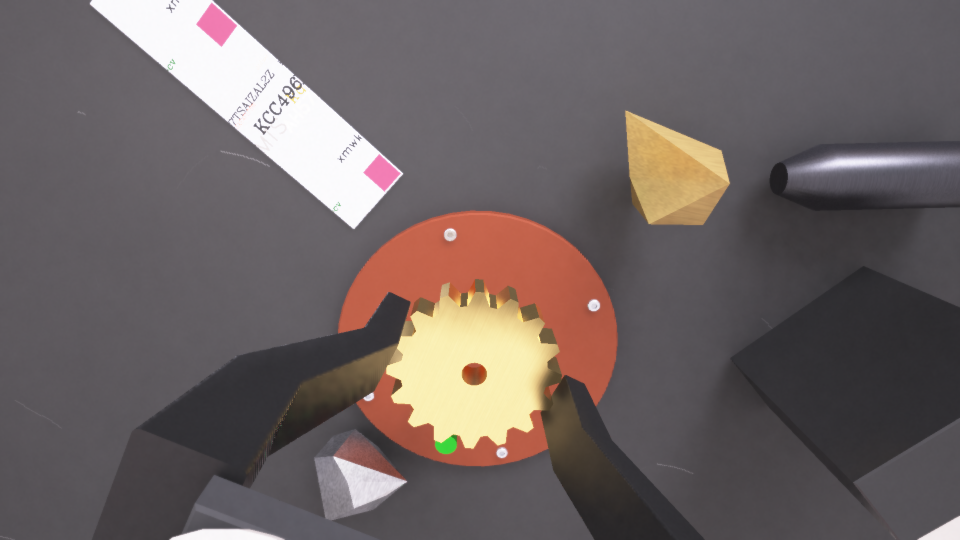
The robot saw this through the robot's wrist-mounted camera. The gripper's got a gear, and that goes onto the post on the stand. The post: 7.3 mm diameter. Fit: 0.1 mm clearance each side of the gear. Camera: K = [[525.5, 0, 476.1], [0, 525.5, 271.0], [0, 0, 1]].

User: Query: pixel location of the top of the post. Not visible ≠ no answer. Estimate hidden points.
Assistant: [445, 444]
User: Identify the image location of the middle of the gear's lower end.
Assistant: [474, 356]
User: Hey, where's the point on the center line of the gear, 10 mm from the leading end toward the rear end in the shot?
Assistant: [474, 372]
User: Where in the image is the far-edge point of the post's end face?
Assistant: [445, 453]
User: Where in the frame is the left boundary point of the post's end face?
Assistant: [435, 444]
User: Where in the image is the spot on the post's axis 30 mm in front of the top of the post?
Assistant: [441, 511]
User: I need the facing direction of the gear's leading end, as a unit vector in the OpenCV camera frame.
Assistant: [-0.01, -0.31, 0.95]
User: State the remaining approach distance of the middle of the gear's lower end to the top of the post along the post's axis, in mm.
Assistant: 2.6 mm
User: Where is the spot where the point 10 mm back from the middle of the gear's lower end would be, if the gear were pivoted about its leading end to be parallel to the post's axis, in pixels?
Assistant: [474, 372]
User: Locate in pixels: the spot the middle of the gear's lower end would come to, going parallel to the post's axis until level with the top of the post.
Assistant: [474, 353]
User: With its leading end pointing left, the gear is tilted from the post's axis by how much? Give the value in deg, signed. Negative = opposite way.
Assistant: 0
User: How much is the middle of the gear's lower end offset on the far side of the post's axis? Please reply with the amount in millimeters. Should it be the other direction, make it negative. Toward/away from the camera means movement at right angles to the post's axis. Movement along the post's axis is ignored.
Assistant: -34.9
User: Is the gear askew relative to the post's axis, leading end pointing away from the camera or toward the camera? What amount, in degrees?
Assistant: 0 degrees
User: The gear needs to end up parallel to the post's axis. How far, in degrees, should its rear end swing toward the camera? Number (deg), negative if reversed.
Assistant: 0
